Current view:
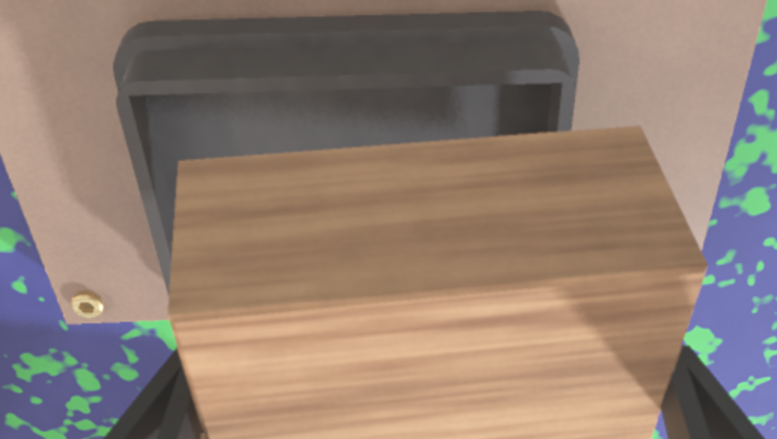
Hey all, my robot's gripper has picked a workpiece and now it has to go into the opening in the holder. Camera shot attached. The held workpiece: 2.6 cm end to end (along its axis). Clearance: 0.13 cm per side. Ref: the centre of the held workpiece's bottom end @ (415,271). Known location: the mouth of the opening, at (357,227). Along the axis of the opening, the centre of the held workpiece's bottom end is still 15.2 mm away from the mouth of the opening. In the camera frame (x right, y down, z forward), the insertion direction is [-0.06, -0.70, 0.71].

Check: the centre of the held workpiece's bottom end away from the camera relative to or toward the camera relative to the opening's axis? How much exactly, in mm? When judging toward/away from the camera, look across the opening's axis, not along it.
3.7 mm toward
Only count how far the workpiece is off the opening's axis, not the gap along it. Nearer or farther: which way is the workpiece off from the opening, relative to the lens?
Nearer
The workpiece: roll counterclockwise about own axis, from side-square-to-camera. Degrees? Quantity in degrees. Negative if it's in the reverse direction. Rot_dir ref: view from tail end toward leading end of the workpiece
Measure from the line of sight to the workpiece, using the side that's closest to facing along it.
-7.1
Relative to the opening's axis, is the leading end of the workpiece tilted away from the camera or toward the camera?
Toward
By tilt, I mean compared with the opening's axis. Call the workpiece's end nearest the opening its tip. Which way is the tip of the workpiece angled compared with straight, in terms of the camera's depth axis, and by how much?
Toward the camera, 4.4°
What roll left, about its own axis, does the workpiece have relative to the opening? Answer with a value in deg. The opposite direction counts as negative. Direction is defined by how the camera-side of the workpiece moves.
-0.2
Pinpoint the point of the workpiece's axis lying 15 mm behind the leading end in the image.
(430,352)
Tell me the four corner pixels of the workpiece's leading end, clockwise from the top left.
(184,161), (634,126), (587,352), (239,387)
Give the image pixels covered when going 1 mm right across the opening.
6.6
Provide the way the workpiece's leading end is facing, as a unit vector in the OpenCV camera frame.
[-0.14, -0.75, 0.65]
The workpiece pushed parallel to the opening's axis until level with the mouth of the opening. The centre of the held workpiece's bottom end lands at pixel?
(411,206)
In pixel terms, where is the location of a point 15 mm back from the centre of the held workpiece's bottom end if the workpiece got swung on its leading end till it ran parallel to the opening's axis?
(420,346)
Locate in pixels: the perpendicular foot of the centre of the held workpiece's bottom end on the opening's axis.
(357,292)
